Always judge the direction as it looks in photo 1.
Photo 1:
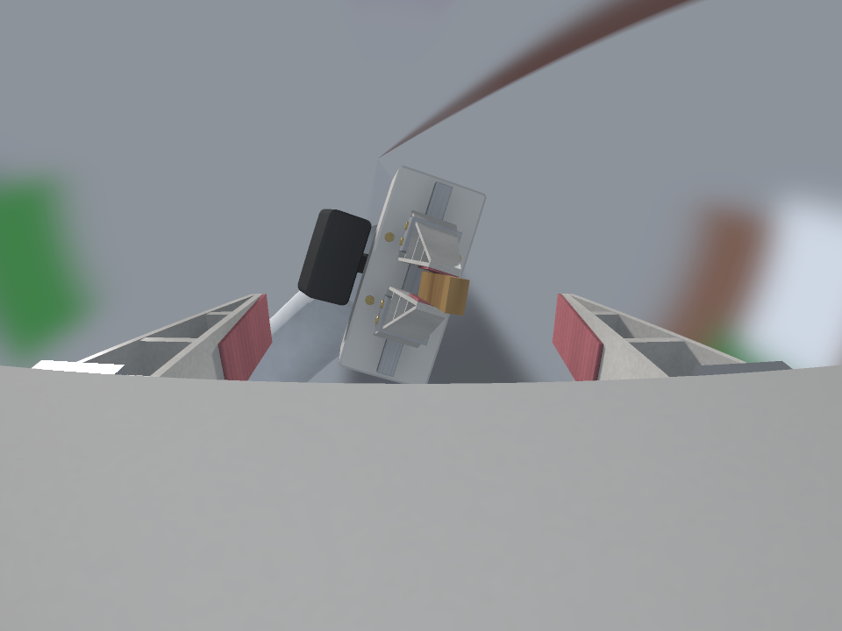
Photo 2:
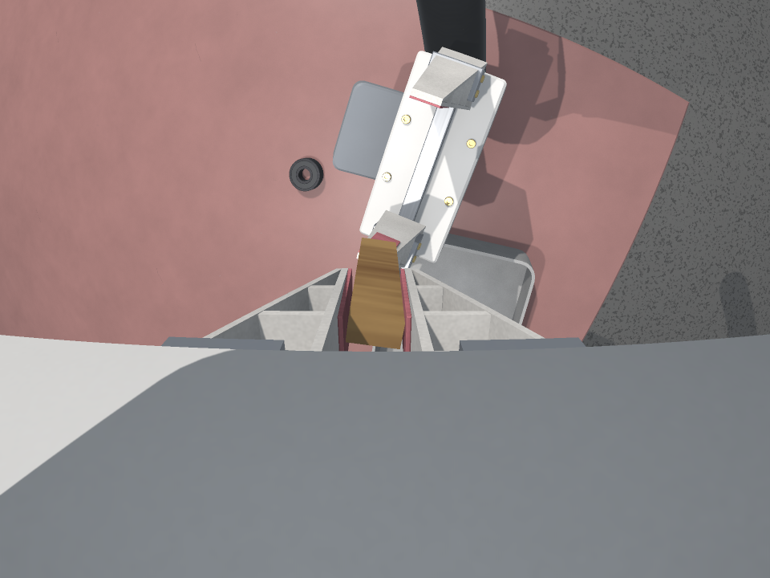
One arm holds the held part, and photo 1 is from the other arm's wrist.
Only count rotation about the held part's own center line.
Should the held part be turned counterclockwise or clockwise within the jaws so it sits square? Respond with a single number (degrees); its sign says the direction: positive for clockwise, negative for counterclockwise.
8
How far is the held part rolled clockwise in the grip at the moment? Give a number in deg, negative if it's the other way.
-8
